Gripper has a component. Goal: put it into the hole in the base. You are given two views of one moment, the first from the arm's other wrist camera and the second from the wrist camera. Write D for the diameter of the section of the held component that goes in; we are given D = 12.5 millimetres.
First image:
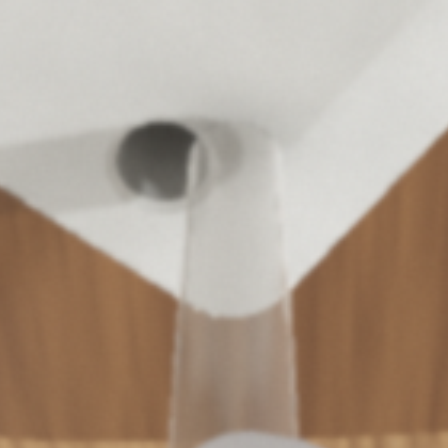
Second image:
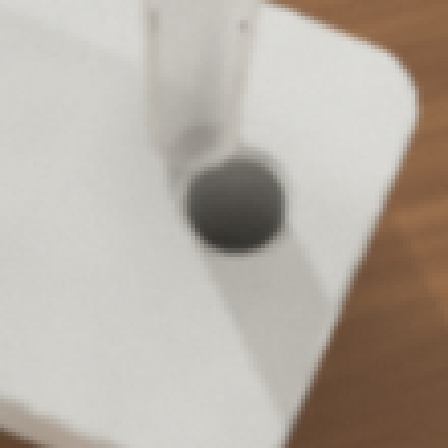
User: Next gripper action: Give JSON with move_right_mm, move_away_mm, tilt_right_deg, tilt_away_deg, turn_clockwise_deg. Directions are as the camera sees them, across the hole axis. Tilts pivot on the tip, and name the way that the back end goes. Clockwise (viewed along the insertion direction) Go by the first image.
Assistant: {"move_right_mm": -10.2, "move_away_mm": 3.9, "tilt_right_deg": 0, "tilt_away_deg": 0, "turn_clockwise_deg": 0}
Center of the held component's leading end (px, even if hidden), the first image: (235, 157)
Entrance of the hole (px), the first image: (161, 166)
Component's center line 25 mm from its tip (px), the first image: (234, 263)
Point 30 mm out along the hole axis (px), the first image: (147, 295)
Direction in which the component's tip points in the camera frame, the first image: [-0.01, -0.38, 0.92]
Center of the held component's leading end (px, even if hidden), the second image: (193, 127)
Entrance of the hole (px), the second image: (236, 202)
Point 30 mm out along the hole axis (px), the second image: (250, 127)
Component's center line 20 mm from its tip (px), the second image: (196, 72)
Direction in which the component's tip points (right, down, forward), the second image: [0.00, 0.22, 0.98]
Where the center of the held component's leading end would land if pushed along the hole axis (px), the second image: (192, 134)
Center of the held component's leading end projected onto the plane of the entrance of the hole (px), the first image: (235, 147)
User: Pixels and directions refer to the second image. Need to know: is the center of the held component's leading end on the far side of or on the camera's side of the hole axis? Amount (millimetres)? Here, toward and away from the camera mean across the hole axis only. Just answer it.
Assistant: 8.6 mm to the far side
